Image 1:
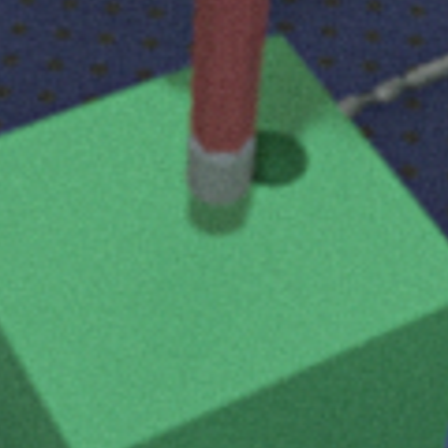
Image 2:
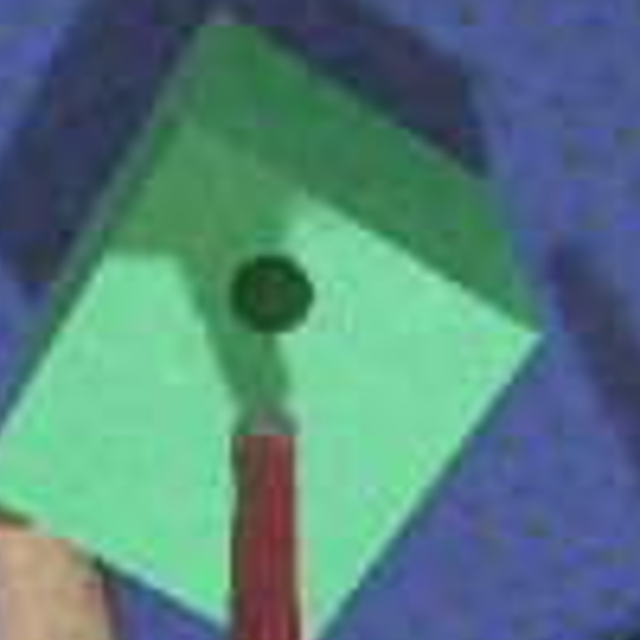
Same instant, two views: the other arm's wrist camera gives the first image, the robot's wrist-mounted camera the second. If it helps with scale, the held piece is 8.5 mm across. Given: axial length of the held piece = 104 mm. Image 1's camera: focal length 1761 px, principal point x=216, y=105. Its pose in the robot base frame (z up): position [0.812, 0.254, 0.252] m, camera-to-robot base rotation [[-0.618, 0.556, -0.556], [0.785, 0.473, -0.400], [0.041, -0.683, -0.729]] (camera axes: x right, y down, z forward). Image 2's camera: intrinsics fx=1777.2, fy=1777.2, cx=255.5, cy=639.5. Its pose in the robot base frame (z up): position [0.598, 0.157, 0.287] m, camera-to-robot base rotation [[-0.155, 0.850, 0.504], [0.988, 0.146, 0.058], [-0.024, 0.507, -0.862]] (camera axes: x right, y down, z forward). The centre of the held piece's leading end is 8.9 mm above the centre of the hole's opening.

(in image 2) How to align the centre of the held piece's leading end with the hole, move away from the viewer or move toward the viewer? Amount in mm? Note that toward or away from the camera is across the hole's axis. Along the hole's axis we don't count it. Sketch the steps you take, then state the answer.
Image 2: leading end at x=264, y=430, hole at x=271, y=295
Image 1: leading end at x=217, y=184, hole at x=270, y=158
Let g be the gap along the axis, d the offset away from image 2's camera, and s the offset to the right in image 2
s ≈ 0.0 mm
In image 2 it looks 16.9 mm out along the axis: 0.33 g + 0.94 d = 16.9
In image 1 it looks -4.0 mm out along the axis: 0.66 g - 0.67 d - 0.33 s = -4.0
Solving: g = 9.0 mm, d = 14.8 mm
Final answer: toward, 14.8 mm
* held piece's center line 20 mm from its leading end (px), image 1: x=226, y=78
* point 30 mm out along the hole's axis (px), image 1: x=285, y=1
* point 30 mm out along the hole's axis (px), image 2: x=267, y=385
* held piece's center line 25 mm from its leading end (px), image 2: x=264, y=519
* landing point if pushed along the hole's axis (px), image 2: x=266, y=402
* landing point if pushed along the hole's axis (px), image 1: x=214, y=227
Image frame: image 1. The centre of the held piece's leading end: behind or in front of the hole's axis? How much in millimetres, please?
in front, 13.1 mm
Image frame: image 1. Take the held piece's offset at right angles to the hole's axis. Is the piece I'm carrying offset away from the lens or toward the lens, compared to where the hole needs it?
It's offset toward the lens.
